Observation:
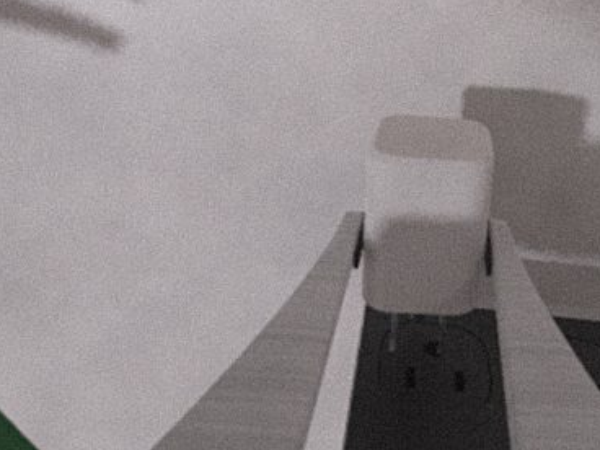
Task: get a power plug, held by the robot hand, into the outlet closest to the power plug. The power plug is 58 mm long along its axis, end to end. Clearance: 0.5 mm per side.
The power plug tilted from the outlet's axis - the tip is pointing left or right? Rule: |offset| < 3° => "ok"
Right
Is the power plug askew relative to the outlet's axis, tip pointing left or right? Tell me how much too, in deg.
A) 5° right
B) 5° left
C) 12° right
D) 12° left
A
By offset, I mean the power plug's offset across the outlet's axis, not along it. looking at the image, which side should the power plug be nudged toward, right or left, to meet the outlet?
right
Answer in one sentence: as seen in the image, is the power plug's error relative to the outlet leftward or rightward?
Its error is leftward.
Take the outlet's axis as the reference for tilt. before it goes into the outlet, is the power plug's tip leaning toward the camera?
no
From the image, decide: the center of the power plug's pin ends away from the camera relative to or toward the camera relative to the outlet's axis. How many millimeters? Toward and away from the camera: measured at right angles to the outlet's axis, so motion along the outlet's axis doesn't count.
Away, 6.2 mm
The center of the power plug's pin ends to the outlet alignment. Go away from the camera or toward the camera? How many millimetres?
Toward, 6.2 mm
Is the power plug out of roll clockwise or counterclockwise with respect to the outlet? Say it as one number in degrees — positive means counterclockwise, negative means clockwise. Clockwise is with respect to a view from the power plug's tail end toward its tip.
-2
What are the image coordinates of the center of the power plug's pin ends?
(418, 331)
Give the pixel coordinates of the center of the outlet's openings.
(435, 363)
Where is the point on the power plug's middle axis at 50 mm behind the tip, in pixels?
(430, 164)
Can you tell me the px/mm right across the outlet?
3.8
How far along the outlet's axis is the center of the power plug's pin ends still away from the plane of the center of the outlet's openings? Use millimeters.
3.8 mm
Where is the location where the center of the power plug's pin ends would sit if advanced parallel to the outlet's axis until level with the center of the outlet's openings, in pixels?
(416, 343)
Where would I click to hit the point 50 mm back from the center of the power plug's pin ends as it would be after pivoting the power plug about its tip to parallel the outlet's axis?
(447, 164)
